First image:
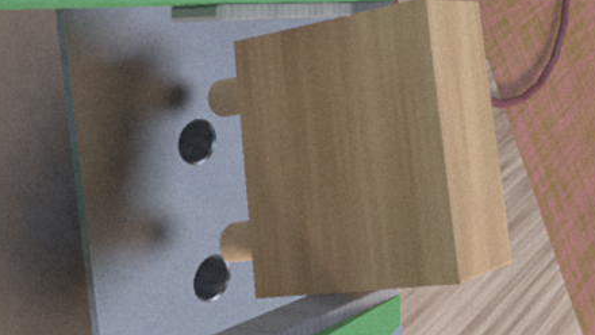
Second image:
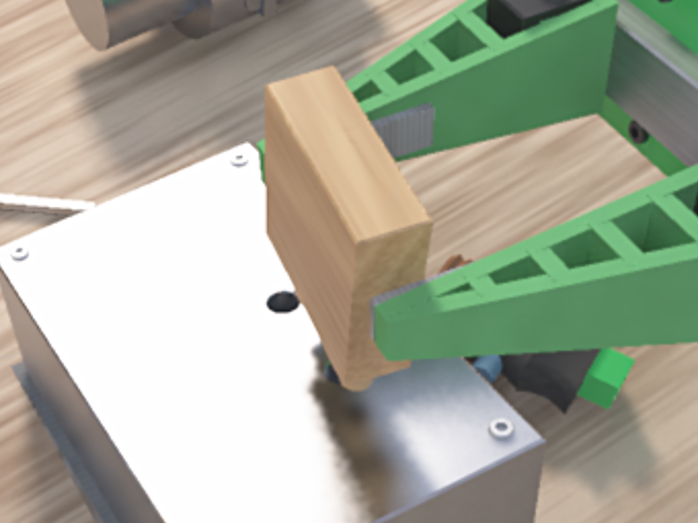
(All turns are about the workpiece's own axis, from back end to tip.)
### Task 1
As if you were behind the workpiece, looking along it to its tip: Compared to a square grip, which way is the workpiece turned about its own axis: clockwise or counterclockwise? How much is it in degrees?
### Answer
clockwise, 2°

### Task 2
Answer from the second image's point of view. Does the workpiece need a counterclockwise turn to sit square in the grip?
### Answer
yes
